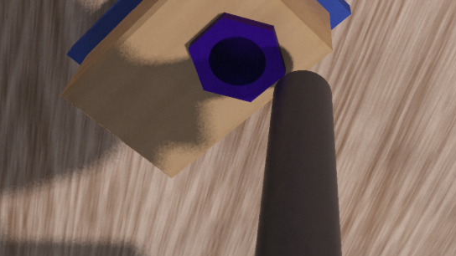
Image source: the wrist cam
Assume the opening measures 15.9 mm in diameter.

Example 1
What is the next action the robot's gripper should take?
Swing the grasped tube's back end 2.7° away from the camera, pivoting on its tip. Shift the grasped tube 18.0 mm left and 2.2 mm away from the camera. Then push it straight in.
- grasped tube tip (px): [302, 95]
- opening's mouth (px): [237, 61]
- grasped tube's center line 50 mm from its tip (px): [298, 242]
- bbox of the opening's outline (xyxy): [208, 36, 265, 85]
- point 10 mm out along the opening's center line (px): [233, 80]
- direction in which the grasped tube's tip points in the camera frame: [0.04, -0.45, 0.89]
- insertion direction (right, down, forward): [0.02, -0.49, 0.87]
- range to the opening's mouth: 16.3 cm
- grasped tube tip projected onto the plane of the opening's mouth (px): [302, 61]
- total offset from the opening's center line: 18.1 mm
